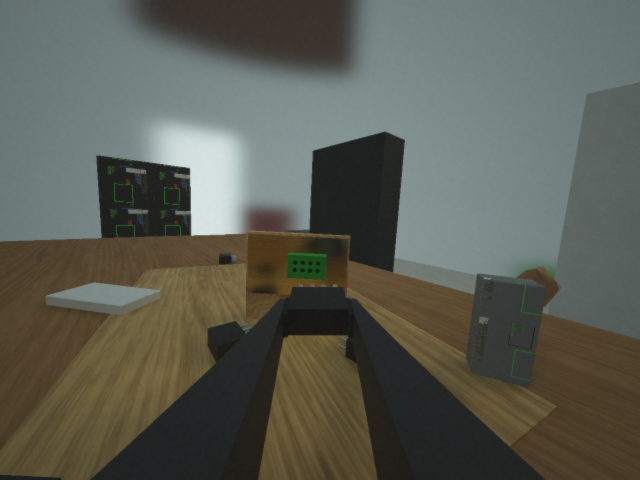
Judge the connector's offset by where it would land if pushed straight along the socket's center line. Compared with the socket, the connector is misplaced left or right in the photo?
Right
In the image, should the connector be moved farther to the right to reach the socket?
No
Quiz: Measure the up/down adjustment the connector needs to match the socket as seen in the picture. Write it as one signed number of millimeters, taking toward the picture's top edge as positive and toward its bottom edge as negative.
-3.5 mm
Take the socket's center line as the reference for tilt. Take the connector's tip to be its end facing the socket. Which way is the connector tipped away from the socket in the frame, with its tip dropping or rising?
rising
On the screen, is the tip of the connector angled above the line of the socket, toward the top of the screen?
Yes
